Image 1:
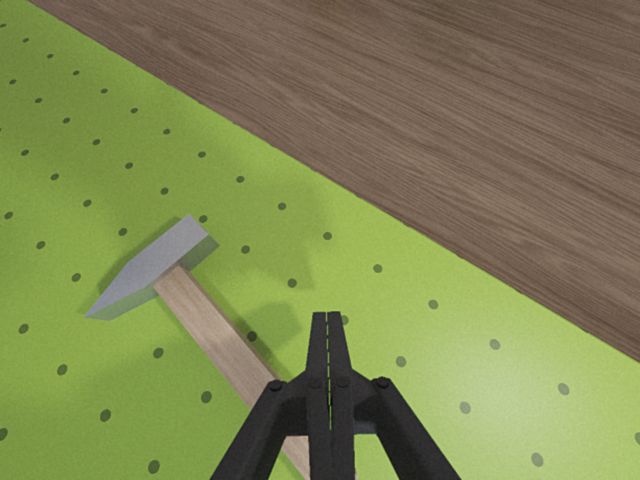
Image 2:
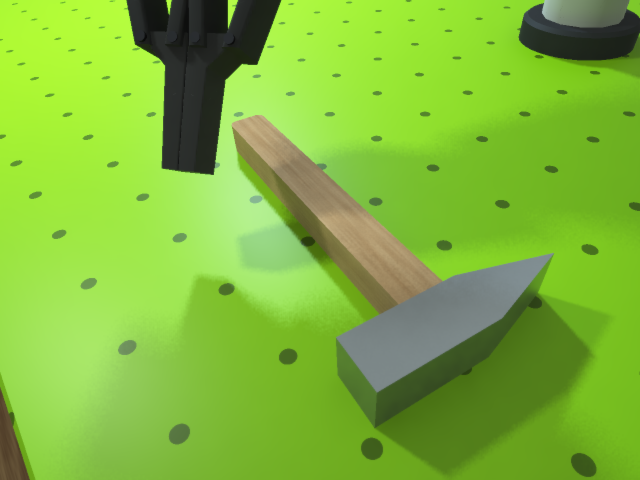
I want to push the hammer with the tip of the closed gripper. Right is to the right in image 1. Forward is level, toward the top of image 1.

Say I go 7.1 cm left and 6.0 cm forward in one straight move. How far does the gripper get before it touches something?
All the way
